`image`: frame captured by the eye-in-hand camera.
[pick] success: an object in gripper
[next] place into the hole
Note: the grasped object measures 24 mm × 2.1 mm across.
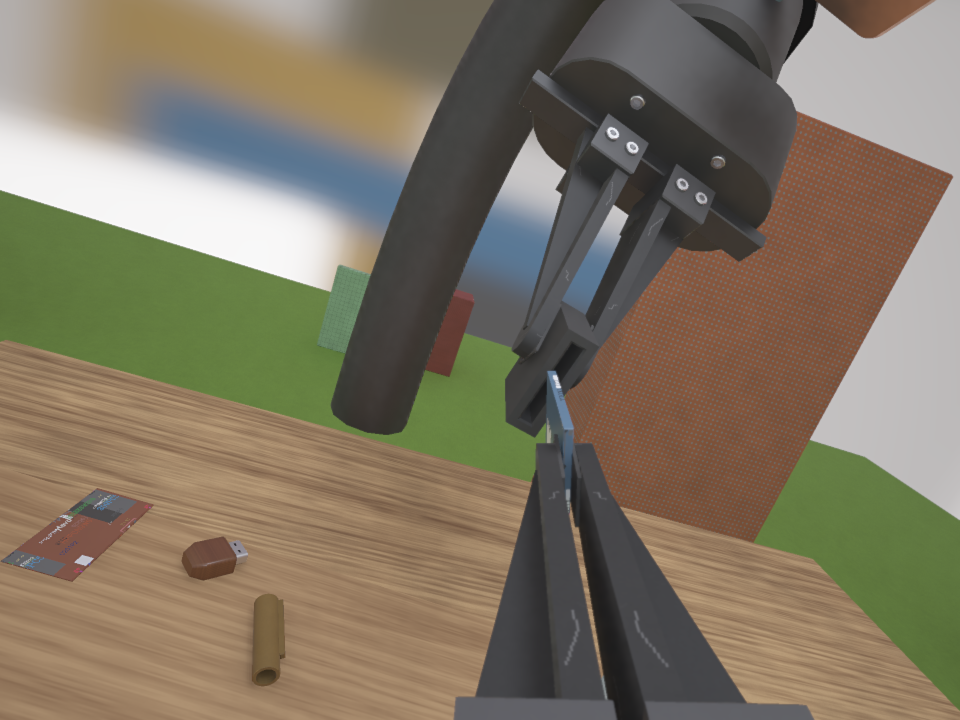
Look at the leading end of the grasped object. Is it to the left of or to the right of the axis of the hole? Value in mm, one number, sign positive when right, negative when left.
-1.6
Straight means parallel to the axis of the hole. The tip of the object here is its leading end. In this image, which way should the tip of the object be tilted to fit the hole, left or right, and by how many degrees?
Right, 2 degrees
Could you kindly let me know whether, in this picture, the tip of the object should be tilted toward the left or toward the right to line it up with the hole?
The tip should be tilted toward the right.
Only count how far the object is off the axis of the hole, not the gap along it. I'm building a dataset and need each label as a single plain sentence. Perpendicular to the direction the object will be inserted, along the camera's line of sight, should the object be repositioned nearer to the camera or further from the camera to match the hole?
It should be repositioned nearer to the camera.
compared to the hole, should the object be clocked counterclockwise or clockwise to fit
clockwise
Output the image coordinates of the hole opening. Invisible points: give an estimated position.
(551, 385)
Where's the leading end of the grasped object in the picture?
(550, 411)
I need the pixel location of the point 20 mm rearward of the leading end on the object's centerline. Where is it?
(559, 449)
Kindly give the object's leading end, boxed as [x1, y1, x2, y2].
[545, 370, 555, 450]
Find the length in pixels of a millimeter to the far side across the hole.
3.4
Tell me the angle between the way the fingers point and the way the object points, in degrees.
2
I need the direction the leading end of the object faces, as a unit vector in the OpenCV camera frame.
[0.00, -0.36, 0.93]
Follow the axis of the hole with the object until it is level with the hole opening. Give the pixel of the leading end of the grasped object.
(549, 409)
